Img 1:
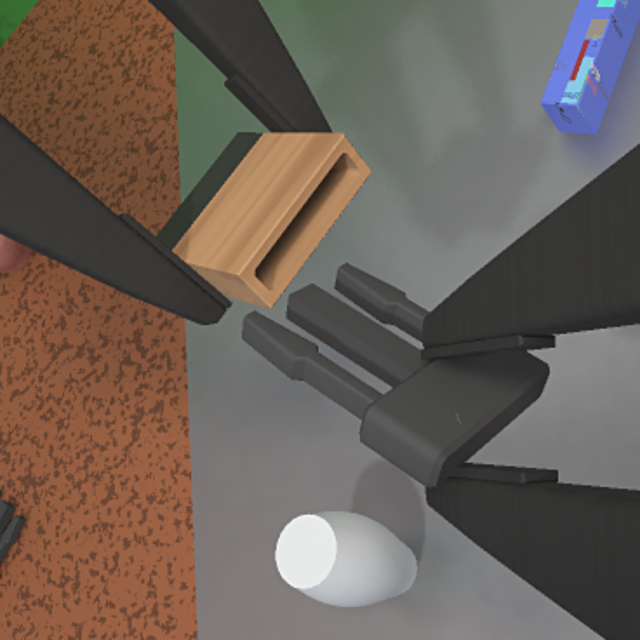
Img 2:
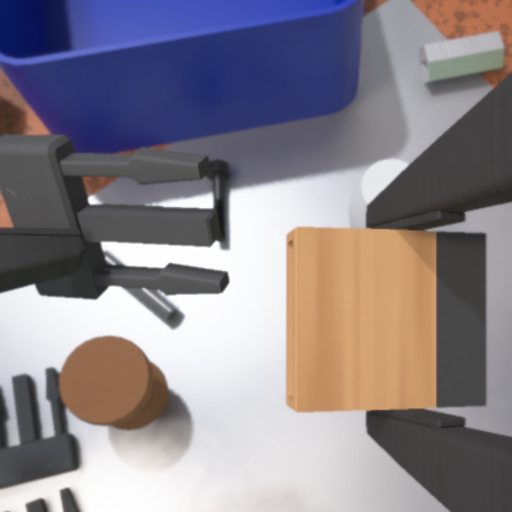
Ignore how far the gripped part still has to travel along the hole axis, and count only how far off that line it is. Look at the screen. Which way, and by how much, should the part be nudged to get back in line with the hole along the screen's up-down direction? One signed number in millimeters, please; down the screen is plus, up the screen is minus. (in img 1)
-15.2 mm
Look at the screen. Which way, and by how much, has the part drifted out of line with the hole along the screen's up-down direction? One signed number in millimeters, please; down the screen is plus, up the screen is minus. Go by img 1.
+15.2 mm
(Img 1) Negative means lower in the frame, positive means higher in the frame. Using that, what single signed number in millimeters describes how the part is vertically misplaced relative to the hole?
-15.2 mm
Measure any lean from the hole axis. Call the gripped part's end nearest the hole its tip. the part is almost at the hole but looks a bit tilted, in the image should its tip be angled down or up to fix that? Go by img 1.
its tip should be angled down.
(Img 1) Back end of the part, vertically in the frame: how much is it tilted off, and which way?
17.4°, down
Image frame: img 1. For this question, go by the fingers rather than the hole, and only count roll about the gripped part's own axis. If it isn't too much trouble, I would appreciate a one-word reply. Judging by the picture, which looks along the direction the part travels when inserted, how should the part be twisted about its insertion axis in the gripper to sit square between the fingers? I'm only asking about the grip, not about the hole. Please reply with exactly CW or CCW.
CW
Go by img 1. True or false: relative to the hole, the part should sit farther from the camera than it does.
True
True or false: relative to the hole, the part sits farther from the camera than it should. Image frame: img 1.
False
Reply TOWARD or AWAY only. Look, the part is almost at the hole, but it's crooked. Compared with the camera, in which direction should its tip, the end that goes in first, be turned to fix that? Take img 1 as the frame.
AWAY
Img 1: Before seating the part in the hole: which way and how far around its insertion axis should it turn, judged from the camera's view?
counterclockwise 34.4°
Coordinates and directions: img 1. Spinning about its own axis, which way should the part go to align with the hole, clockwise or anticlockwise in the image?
It should go anticlockwise.
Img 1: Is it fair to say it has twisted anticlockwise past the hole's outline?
No
